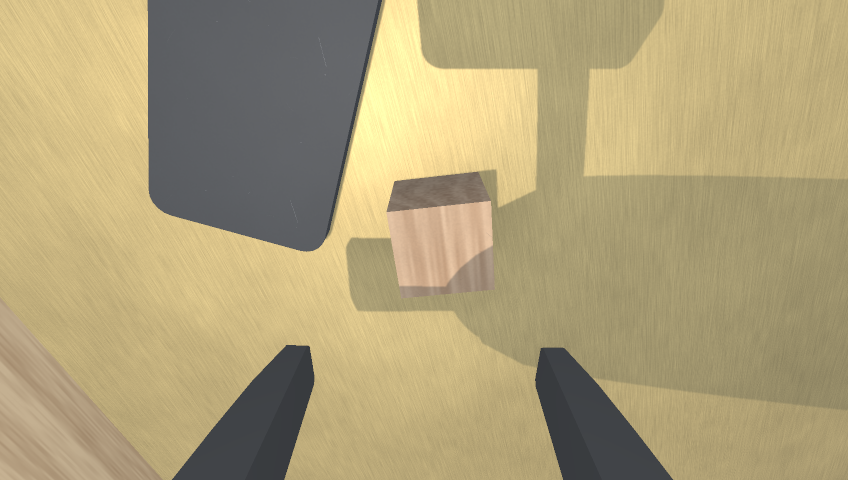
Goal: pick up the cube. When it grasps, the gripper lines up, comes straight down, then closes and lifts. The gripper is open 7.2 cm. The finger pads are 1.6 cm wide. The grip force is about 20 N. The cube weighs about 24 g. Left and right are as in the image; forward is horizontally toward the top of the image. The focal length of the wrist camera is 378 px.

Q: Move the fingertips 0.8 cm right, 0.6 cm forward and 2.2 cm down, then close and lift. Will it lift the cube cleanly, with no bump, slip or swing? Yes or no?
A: No

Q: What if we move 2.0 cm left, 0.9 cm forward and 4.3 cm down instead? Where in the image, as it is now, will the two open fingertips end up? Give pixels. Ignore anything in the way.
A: (289, 269) and (465, 270)

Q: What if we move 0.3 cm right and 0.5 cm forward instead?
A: (318, 351) and (548, 353)

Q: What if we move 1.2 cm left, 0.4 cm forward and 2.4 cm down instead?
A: (297, 306) and (490, 308)

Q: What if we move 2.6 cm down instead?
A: (330, 312) and (520, 314)

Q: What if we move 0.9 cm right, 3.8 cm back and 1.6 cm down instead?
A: (358, 405) and (537, 406)

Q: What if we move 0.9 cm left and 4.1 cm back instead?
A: (301, 446) and (497, 448)
